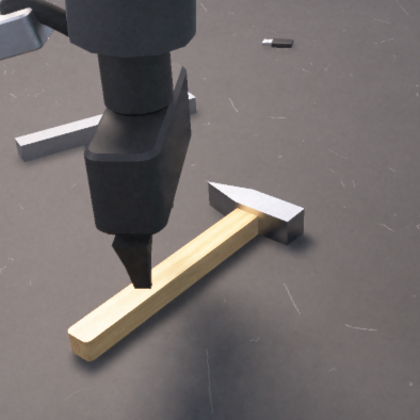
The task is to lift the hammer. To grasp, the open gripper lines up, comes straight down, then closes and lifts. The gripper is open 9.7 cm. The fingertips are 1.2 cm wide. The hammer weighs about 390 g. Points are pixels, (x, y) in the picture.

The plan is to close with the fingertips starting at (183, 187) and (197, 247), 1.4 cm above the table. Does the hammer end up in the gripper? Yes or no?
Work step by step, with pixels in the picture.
Way in: a finger hits the hammer at (191, 244).
Answer: No
